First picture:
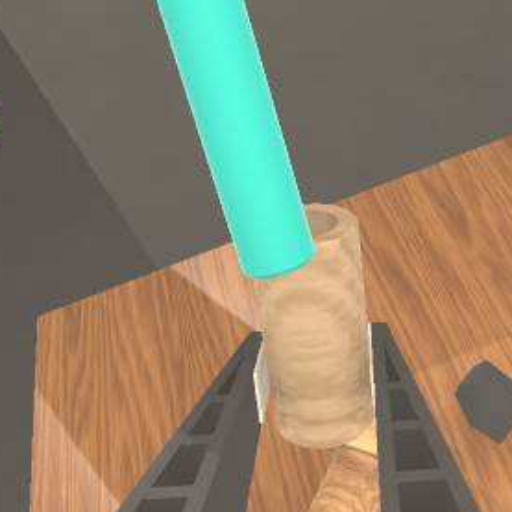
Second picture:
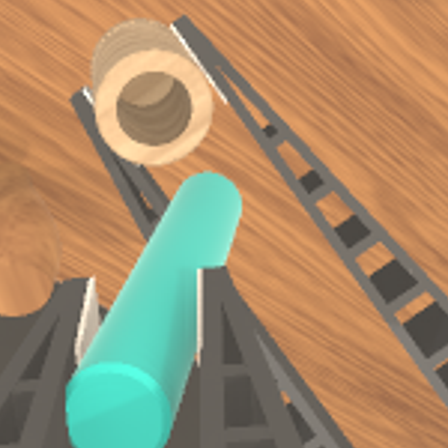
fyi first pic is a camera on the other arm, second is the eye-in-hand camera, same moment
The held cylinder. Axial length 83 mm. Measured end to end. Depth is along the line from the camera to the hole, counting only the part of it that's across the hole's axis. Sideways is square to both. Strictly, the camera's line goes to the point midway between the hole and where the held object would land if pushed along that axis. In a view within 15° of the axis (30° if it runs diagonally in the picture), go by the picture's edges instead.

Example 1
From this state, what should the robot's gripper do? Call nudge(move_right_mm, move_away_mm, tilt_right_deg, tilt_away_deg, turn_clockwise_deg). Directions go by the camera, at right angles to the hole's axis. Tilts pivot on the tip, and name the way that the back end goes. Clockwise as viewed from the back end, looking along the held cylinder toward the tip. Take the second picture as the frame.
nudge(-2.9, -18.5, 12, 6, 0)
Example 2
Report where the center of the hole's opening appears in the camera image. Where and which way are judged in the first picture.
(301, 224)
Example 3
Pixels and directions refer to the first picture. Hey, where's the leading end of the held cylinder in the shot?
(280, 265)
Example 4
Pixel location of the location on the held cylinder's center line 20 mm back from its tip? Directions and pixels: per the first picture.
(242, 138)
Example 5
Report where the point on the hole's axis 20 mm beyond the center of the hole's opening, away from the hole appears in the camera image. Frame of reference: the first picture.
(288, 113)
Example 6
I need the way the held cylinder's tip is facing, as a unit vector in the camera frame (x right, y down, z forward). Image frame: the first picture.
[0.26, 0.94, 0.24]
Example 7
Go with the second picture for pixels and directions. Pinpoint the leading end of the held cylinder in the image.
(208, 204)
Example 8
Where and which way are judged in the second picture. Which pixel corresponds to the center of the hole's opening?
(154, 108)
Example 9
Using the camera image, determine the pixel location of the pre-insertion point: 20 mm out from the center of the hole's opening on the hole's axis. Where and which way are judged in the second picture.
(163, 136)
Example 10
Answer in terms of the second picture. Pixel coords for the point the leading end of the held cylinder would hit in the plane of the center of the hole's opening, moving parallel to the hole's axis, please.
(207, 201)
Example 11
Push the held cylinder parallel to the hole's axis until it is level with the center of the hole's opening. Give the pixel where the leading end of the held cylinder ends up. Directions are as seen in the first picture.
(281, 273)
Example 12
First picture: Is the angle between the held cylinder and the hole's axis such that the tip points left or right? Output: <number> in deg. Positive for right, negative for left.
9
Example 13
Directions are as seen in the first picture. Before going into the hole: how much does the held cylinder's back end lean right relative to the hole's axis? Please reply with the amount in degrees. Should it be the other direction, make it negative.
-9
